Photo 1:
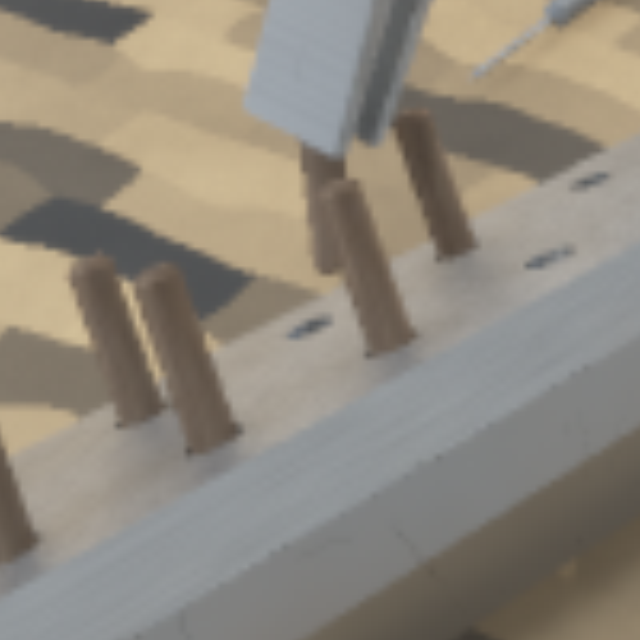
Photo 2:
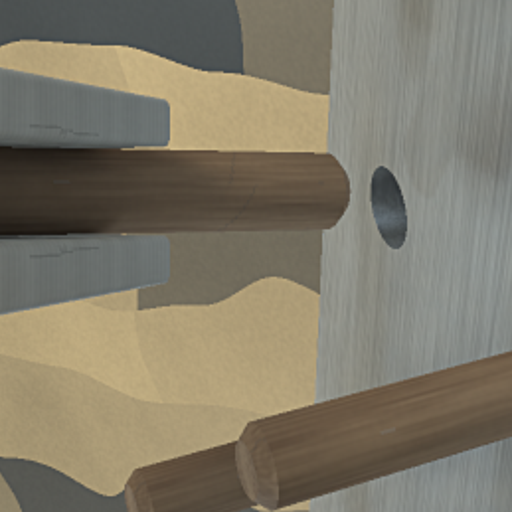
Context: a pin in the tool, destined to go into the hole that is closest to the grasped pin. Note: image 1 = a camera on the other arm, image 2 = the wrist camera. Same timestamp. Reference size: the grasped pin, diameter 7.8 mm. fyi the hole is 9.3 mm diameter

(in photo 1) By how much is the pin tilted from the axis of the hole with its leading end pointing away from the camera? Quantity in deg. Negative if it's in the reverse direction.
-3
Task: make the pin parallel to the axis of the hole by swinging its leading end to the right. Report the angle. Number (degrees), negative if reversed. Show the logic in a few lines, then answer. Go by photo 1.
Leading end at (335, 271)
10 mm back along its center line: (329, 215)
If it were straight, that would be at (316, 218)
The difference has a component of 12.9 px to the right
At about 5.66 px/mm, that's 12.9 / 5.66 = 2.3 mm
Its tail end leans asin(2.3 / 10) = 13° that way, so its leading end points to the left
=> +13
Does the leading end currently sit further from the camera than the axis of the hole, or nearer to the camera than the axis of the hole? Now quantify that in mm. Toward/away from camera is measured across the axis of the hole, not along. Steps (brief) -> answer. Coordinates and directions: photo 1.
Photo 1: leading end at (335, 271), hole at (309, 328)
Photo 2: leading end at (337, 191), hole at (388, 207)
Let g be the gap along the axis, d the offset away from photo 1's camera, and s the offset to the right in photo 1
s ≈ 7.8 mm
In photo 1 it looks 7.4 mm out along the axis: 0.97 g + 0.24 d = 7.4
In photo 2 it looks -2.7 mm across the axis (down is positive): -0.84 d - 0.54 s = -2.7
Solving: g = 8.1 mm, d = -1.8 mm
=> 1.8 mm nearer
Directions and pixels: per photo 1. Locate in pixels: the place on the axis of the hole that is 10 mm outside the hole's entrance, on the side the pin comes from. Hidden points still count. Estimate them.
(290, 275)
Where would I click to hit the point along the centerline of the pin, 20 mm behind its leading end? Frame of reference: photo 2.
(141, 191)
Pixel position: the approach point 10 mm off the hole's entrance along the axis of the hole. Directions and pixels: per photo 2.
(299, 225)
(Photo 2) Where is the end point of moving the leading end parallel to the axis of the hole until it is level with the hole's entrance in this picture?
(410, 177)
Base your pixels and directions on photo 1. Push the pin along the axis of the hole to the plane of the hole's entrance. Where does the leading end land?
(350, 313)
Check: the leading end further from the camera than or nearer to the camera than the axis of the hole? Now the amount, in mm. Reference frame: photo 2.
7.5 mm nearer
